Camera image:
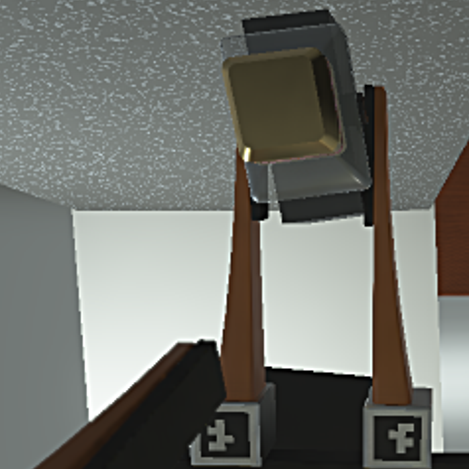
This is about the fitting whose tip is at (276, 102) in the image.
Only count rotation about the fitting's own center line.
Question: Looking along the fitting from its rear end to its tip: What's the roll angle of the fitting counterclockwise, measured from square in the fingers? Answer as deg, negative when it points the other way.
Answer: -11
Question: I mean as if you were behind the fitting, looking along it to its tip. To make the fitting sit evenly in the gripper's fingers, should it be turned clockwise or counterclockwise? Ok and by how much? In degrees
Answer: Counterclockwise, 11°
